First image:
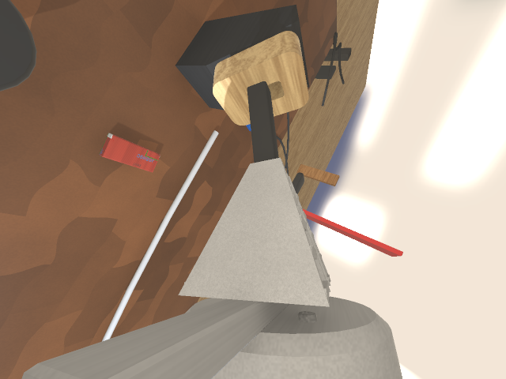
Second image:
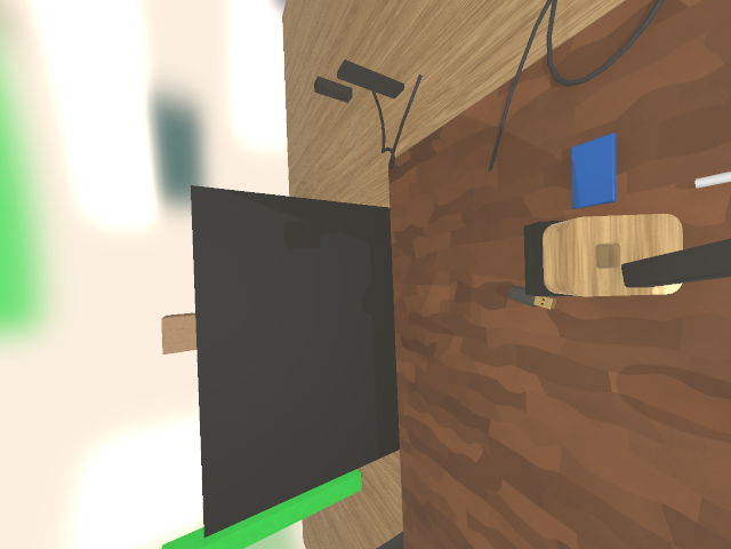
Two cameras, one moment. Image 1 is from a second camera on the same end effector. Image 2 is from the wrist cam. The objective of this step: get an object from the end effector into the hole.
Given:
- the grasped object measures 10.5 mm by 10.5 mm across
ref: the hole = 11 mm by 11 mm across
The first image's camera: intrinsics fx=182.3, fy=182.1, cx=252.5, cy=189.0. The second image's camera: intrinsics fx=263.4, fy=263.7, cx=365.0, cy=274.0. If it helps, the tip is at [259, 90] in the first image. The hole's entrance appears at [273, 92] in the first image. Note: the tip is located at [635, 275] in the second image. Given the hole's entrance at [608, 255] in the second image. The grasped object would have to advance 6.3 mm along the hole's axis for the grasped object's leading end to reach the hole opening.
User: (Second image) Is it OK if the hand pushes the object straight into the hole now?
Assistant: Not yet. Tilt the object's rear end 11° toward the bottom of the picture, pivoting on its tip. Shift the object 8.9 mm toward the top of the picture and 5.4 mm to the near side. Then push it straight in.
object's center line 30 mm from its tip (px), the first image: [264, 142]
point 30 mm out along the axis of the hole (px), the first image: [276, 134]
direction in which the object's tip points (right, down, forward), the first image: [-0.09, -0.97, 0.21]
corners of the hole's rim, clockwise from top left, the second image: [596, 244], [621, 243], [621, 267], [596, 268]
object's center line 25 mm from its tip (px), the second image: [708, 262]
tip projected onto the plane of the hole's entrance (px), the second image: [621, 275]
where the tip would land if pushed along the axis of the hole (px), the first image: [258, 82]

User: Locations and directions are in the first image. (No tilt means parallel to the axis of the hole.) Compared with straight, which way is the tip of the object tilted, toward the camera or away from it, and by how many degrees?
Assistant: Toward the camera, 10°

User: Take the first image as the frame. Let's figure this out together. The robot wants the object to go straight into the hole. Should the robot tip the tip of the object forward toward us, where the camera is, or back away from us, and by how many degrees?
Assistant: Back away from us, 10 degrees.

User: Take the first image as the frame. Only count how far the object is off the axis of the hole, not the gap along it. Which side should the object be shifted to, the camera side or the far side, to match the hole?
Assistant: The far side, 7.0 mm.

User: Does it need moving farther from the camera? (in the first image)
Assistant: Yes.
